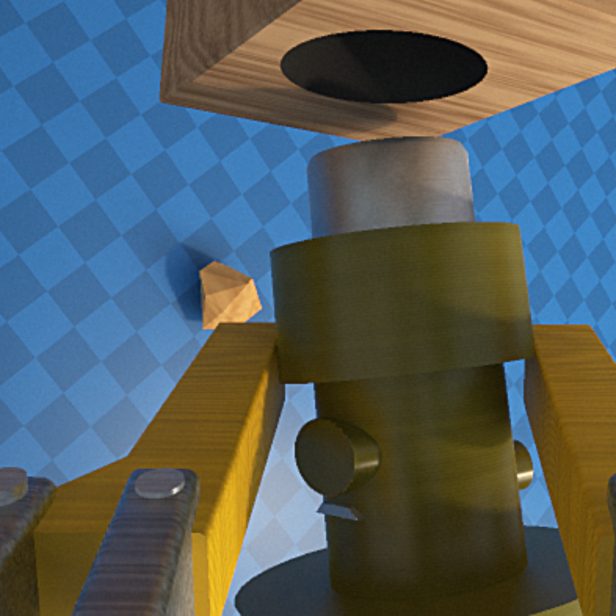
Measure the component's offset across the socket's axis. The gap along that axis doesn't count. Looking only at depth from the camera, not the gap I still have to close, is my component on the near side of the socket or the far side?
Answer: It's on the far side.

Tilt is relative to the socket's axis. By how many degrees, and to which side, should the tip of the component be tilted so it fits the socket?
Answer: 7° to the right

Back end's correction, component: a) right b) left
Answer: b

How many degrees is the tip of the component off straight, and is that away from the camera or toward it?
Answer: 4°, toward the camera

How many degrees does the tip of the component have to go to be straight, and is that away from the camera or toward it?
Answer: 4°, away from the camera
